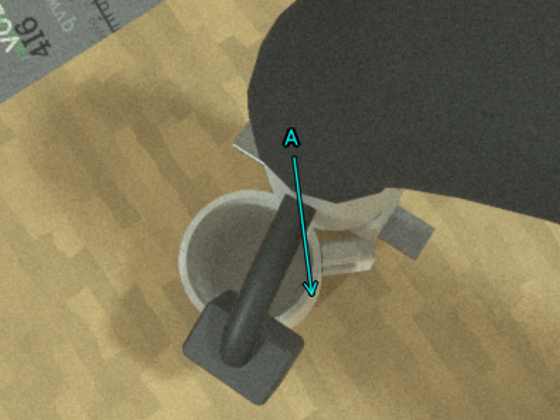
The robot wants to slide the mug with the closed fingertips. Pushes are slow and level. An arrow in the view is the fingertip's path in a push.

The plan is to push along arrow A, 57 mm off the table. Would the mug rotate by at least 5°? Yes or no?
Yes
